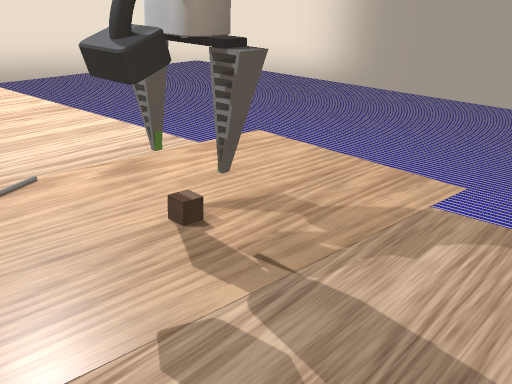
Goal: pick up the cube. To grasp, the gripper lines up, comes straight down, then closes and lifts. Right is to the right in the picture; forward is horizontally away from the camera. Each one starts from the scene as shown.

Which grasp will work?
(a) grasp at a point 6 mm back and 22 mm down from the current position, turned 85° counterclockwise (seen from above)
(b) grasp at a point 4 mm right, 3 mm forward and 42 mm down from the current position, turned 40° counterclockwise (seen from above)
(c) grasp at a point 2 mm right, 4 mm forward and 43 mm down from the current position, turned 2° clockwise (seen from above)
(c)

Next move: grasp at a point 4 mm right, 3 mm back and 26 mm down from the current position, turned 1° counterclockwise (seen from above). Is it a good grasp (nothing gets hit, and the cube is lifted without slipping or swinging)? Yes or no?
No

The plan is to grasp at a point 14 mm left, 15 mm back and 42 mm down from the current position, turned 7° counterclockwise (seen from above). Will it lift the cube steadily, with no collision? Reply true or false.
false

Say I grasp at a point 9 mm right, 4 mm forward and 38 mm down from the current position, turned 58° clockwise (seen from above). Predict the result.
It slips out as the fingers close.

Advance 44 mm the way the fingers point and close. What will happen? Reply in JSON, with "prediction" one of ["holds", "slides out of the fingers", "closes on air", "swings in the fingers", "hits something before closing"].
{"prediction": "holds"}

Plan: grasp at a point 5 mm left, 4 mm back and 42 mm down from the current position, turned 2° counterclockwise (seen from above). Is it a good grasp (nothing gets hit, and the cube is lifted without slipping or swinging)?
Yes

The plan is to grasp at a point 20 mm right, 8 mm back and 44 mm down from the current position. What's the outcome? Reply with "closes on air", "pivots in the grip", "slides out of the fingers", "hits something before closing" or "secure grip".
slides out of the fingers

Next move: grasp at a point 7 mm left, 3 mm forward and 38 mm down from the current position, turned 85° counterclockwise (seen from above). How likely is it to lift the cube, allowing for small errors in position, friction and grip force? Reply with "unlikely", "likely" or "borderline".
likely

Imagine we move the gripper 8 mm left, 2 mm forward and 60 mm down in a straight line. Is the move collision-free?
No

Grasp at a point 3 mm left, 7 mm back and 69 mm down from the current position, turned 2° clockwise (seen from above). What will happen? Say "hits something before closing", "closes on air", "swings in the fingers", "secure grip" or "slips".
hits something before closing
